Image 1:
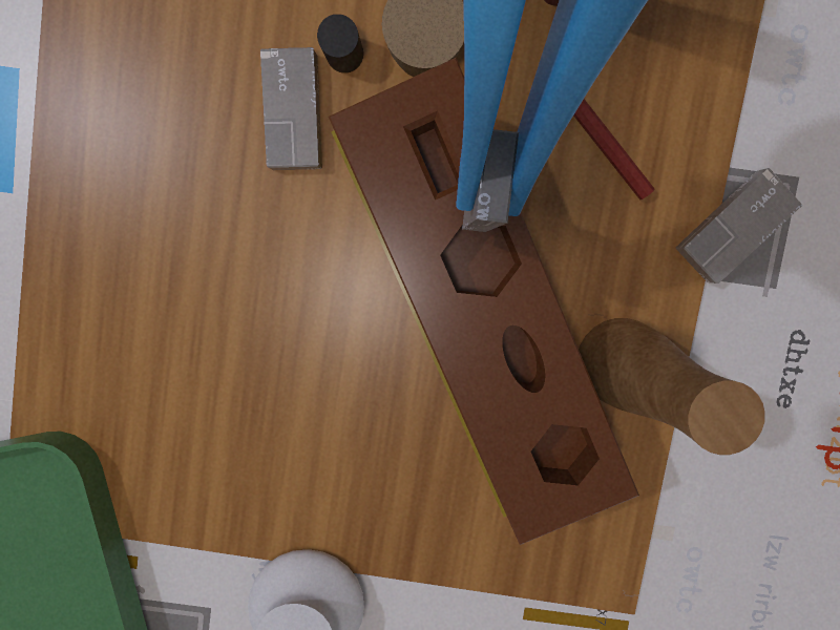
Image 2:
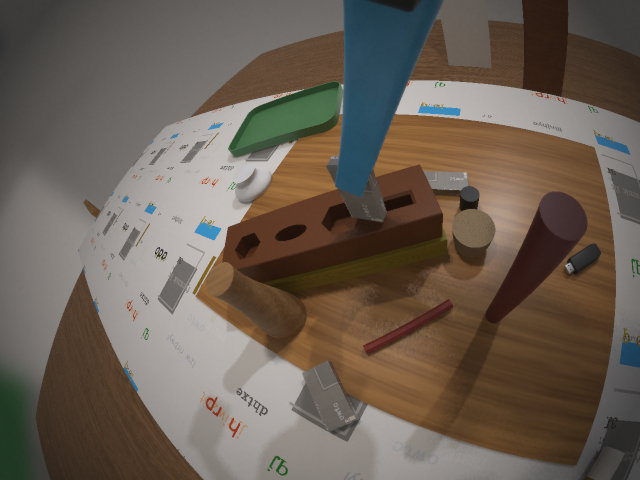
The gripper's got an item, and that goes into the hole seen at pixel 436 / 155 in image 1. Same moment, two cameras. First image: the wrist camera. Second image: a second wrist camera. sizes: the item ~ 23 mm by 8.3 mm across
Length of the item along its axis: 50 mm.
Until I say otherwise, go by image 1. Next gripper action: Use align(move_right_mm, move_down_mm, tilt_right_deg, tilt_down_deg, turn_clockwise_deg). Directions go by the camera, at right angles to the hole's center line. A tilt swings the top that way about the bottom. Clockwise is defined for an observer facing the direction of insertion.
align(-14.5, -15.1, 0, 0, -30)
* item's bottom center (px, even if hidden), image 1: (477, 198)
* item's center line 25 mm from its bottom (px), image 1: (485, 188)
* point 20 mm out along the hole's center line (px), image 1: (437, 143)
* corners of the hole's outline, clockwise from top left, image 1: (410, 129), (434, 118), (462, 181), (437, 192)
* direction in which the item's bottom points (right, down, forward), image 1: [0.00, -0.10, 0.99]
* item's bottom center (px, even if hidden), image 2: (369, 215)
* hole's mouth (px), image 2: (395, 201)
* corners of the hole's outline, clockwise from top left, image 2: (377, 201), (409, 192), (413, 202), (379, 211)
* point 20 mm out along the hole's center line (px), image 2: (390, 182)
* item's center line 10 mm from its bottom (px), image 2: (365, 206)
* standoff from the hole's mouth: 2.4 mm
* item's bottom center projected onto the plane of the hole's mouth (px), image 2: (370, 217)
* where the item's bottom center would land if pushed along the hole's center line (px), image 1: (476, 198)

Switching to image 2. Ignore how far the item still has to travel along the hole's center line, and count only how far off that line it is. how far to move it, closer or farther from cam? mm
farther, 6.6 mm

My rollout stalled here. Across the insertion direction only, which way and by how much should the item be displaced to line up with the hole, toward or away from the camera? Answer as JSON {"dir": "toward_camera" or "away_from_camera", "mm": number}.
{"dir": "away_from_camera", "mm": 6.6}
